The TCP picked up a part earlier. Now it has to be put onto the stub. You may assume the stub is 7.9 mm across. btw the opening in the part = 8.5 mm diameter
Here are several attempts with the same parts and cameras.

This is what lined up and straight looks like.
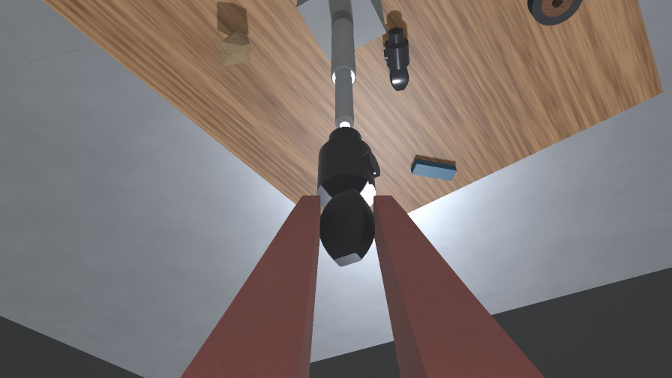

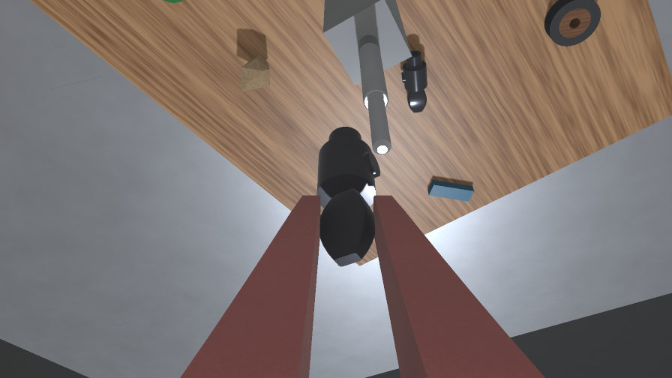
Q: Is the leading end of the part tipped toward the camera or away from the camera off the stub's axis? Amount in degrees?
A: 3 degrees toward
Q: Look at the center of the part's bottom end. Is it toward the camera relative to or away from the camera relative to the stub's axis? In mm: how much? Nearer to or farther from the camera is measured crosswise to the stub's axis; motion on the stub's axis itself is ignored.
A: 7.6 mm toward
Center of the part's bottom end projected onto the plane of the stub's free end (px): (345, 138)

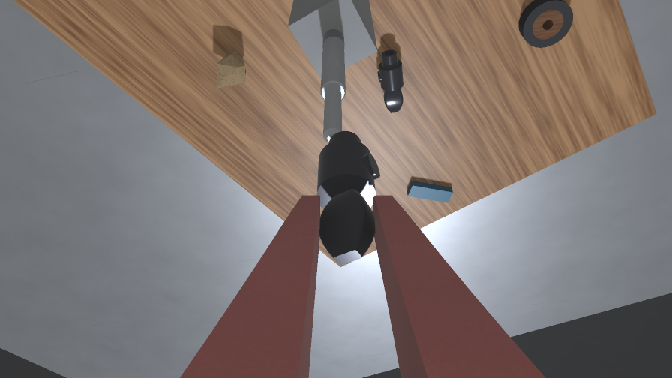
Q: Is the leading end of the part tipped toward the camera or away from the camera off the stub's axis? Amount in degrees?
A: 0 degrees
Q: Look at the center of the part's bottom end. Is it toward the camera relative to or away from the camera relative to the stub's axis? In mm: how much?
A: 0.1 mm away
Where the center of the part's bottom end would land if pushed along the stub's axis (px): (344, 138)

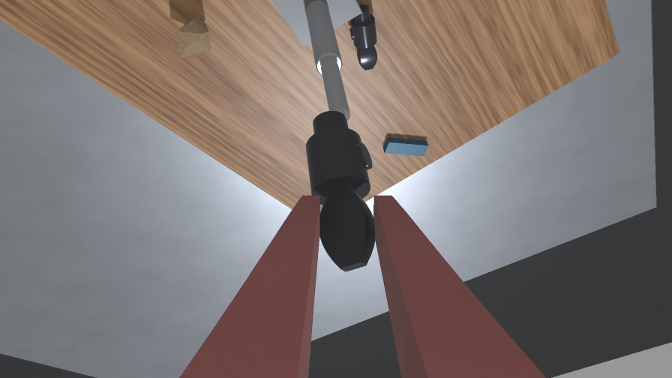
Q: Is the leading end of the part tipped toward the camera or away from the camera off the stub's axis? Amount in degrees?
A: 12 degrees toward
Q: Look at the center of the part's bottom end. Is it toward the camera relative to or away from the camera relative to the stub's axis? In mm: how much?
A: 2.3 mm toward
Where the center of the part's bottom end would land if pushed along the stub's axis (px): (328, 116)

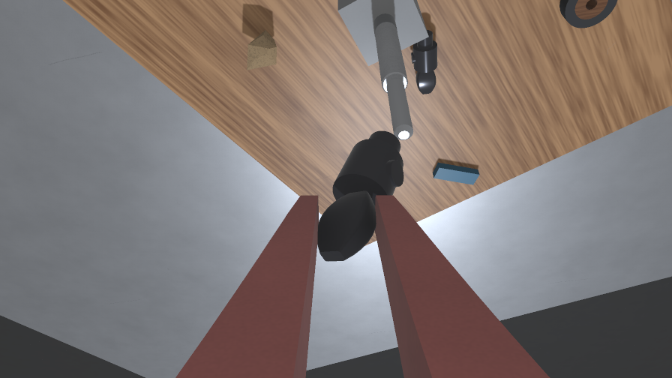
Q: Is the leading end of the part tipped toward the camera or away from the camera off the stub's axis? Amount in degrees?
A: 5 degrees away
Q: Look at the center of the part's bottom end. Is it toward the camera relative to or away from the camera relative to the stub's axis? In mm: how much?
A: 0.4 mm away
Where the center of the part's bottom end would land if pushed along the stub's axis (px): (384, 139)

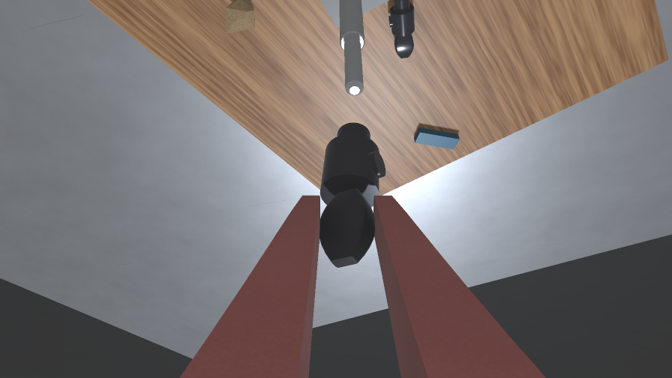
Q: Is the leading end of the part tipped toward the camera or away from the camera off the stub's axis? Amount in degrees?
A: 1 degree away
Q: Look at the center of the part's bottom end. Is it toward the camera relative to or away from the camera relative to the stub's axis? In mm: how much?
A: 4.2 mm away
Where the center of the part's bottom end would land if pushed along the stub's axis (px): (352, 98)

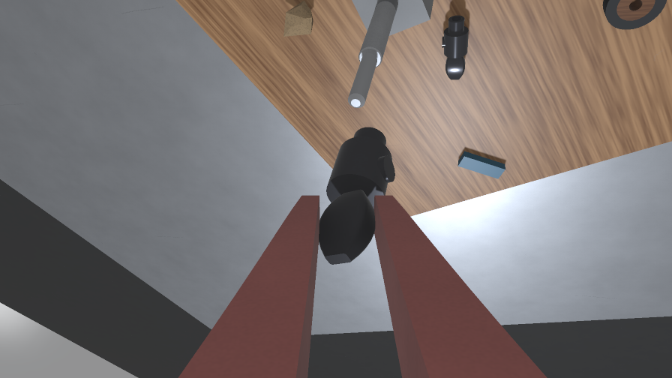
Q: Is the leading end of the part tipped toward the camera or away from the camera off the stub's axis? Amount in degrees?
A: 2 degrees away
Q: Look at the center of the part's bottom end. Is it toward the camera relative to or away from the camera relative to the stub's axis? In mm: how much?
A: 4.3 mm toward
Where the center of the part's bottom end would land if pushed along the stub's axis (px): (379, 101)

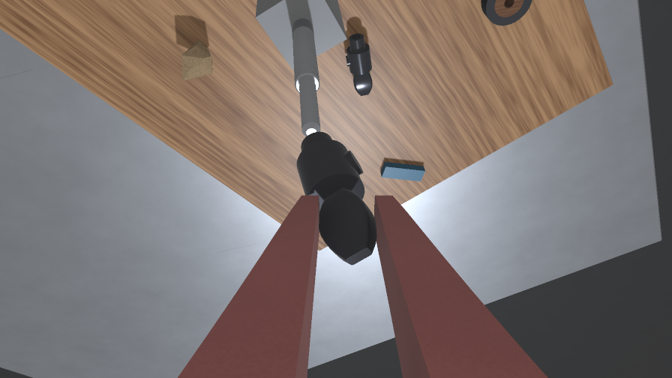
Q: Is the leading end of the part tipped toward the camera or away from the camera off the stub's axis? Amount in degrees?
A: 1 degree away
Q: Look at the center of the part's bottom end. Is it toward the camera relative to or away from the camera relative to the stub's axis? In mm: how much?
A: 0.0 mm
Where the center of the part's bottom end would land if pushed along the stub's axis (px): (315, 132)
